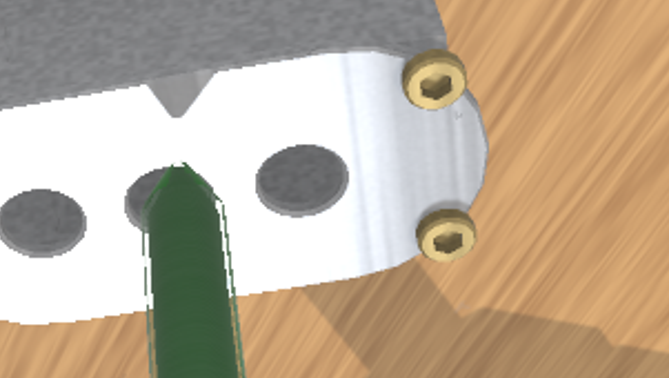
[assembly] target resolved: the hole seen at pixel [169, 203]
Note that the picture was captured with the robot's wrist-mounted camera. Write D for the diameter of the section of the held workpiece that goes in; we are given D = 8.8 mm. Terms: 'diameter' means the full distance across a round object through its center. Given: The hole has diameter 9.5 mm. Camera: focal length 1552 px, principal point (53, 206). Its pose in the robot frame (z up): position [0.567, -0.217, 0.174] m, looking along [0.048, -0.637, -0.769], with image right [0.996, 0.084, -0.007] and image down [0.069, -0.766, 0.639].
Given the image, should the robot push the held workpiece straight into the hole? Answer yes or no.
No. Move the held workpiece 1.3 mm left and 8.7 mm away from the camera. Then guide it straight in.
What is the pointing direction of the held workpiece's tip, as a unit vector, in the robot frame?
[0.00, 0.00, -1.00]
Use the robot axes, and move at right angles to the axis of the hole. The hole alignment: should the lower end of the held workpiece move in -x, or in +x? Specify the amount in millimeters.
+x, 0.4 mm
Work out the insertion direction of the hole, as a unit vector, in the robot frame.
[0.00, 0.00, -1.00]
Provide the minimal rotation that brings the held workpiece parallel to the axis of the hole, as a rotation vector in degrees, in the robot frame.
[0, 0, 0]
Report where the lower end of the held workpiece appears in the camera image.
(178, 168)
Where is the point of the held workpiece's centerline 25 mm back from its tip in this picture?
(193, 332)
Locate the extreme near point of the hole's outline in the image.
(166, 170)
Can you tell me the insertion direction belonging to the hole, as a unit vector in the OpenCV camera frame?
[0.01, -0.64, 0.77]
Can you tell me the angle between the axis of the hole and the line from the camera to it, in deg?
40°
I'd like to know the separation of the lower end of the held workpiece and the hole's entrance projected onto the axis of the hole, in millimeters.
4.8 mm
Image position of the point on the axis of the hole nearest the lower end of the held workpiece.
(172, 230)
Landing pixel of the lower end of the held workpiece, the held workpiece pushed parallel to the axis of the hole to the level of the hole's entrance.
(176, 141)
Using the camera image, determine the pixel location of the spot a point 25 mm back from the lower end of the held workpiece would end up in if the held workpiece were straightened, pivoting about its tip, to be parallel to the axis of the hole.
(193, 332)
